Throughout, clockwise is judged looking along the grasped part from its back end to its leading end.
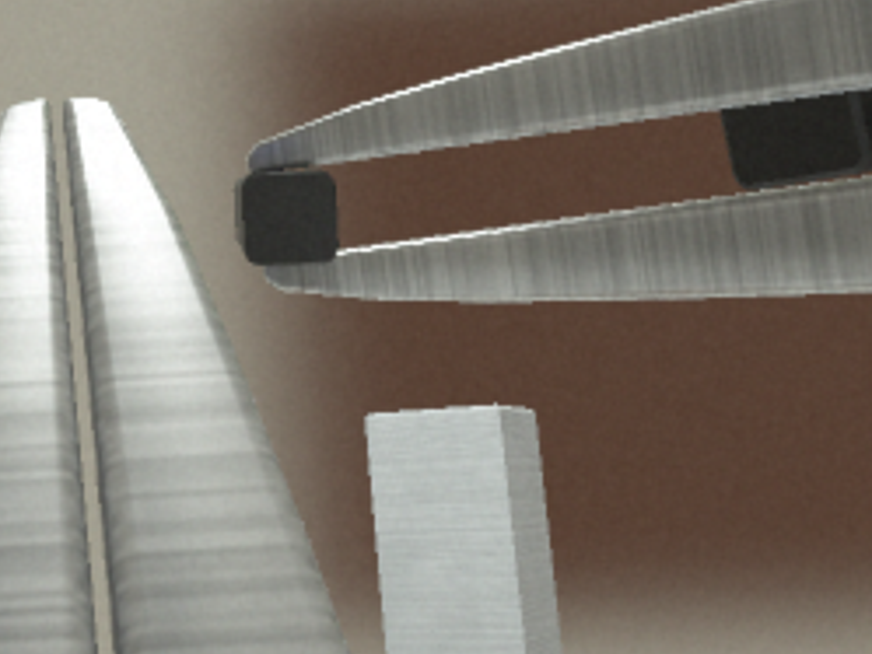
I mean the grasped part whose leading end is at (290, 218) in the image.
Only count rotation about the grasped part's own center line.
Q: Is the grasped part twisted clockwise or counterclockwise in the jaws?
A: counterclockwise
